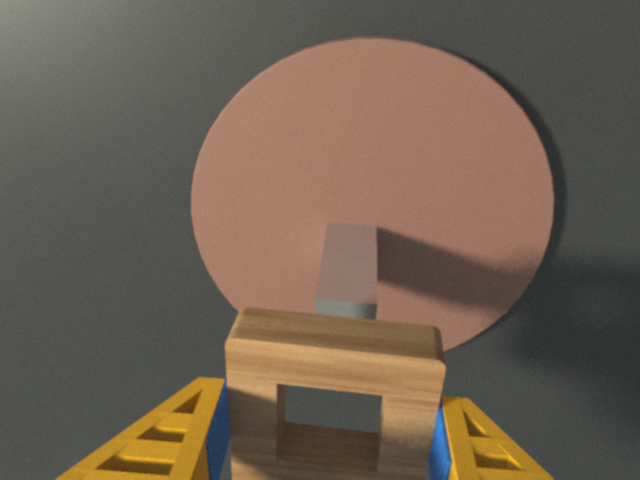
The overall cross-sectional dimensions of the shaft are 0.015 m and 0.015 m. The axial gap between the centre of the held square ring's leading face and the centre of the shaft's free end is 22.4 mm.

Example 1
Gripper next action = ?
It's lined up and straight, so guide it straight on.
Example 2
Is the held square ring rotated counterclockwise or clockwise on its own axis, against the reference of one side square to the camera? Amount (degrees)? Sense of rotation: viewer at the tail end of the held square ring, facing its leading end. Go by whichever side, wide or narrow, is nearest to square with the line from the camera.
3° counterclockwise
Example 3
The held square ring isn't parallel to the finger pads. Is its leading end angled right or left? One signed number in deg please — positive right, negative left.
3
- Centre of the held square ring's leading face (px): [333, 392]
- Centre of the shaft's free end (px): [344, 326]
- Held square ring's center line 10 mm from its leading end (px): [328, 428]
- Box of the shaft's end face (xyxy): [313, 298, 377, 352]
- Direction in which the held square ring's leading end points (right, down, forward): [0.12, -0.46, 0.88]
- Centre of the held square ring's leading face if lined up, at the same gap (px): [339, 392]
